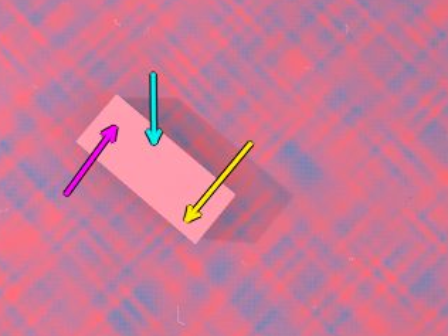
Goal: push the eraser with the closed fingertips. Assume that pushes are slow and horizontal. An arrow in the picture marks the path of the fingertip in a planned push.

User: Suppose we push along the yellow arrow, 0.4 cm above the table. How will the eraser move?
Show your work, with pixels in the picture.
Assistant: The push goes from (250, 143) to (187, 219).
In the picture, it goes mostly down.
The center of mass is at (156, 167).
The push's line passes right of the center of mass.
Pushing down, right of the center of mass, turns it clockwise.
Answer: It slides, and turns clockwise by about 35° (seen from above).
